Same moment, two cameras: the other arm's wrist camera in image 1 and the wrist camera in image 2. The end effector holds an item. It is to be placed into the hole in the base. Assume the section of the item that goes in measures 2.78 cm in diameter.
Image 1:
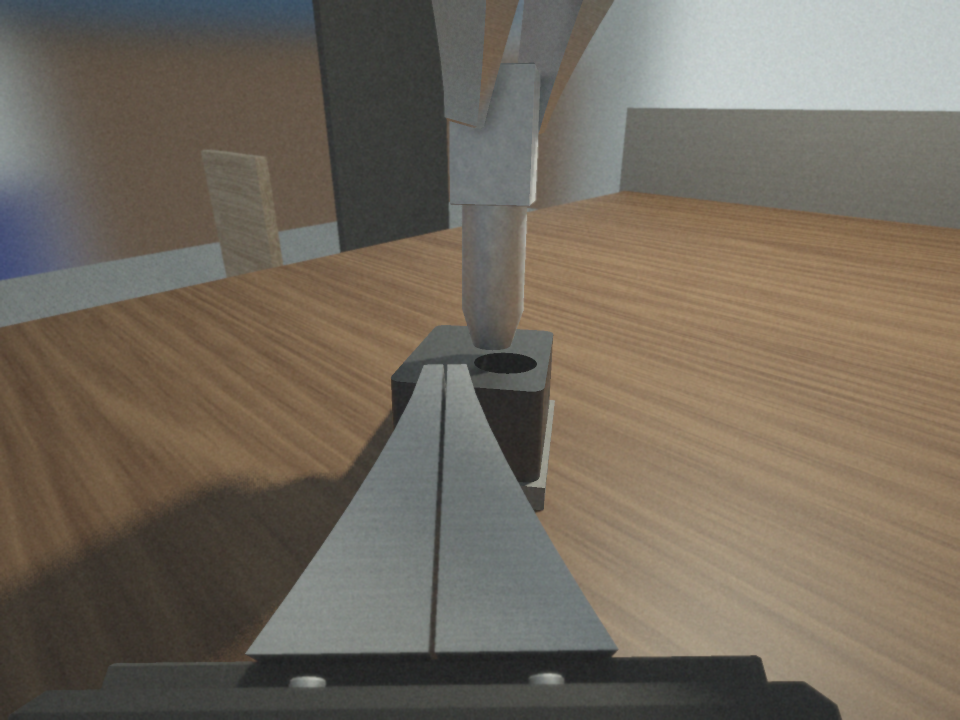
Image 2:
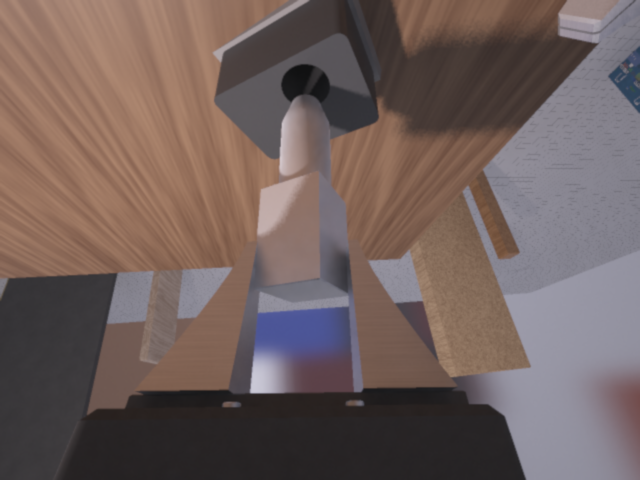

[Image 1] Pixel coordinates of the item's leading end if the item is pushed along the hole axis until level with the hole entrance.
[491, 359]

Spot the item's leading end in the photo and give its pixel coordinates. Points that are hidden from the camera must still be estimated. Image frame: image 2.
[306, 107]

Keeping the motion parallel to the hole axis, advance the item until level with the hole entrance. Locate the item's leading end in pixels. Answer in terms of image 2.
[306, 98]

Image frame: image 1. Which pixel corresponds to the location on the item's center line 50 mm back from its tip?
[494, 234]

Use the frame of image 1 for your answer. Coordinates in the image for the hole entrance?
[505, 362]

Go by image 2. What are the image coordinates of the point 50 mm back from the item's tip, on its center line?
[305, 175]

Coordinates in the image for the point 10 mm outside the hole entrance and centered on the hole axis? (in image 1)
[506, 341]

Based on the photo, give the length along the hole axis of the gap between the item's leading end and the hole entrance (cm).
0.7 cm

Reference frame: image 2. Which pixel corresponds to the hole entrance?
[305, 87]

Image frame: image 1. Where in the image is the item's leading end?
[491, 344]

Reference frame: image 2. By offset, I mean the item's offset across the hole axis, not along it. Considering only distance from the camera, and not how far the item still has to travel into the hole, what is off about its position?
It is too far from the camera

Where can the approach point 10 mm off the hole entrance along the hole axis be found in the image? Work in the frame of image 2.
[305, 99]

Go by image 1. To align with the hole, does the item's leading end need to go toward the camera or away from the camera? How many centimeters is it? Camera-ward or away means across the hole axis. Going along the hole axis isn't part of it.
toward, 0.4 cm
